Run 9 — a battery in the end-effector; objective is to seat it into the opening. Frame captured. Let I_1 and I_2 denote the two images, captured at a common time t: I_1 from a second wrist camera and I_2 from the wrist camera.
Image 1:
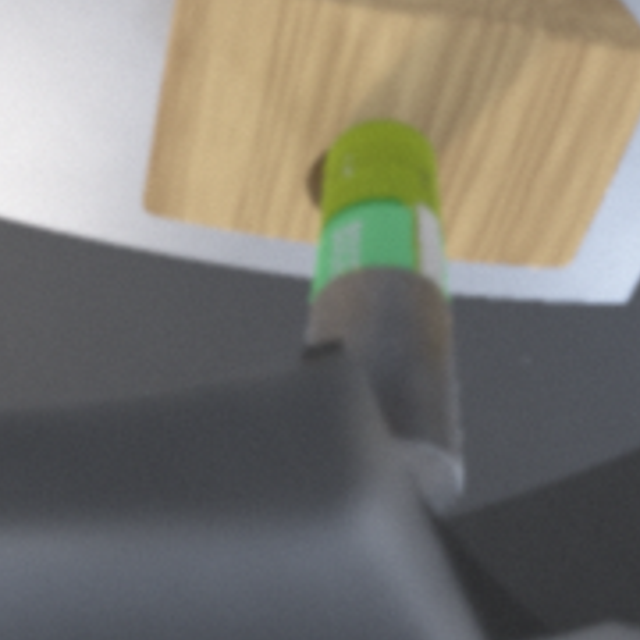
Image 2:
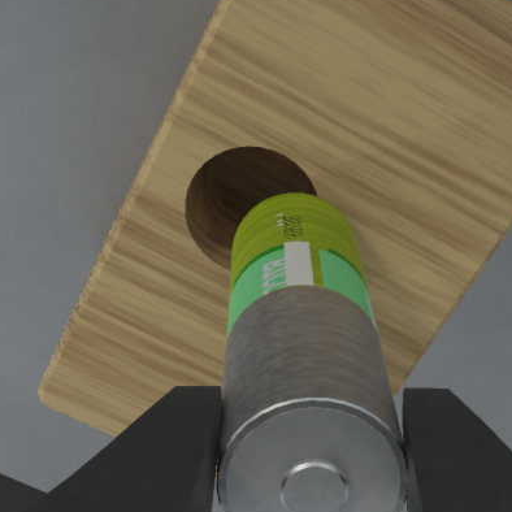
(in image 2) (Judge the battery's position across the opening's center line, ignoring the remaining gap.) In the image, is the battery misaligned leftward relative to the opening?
No
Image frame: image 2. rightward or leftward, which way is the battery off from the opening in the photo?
rightward
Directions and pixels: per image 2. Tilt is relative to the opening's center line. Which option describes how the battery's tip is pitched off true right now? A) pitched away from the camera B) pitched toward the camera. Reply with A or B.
A
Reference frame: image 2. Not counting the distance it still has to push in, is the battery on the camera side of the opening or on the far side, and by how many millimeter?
On the far side, 4 mm.
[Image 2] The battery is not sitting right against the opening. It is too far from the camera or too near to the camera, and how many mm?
Too far from the camera, by 4 mm.
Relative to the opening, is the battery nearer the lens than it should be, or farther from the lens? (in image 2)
Farther
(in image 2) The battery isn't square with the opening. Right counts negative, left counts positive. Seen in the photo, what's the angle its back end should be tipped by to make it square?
3°
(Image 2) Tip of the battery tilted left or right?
Left
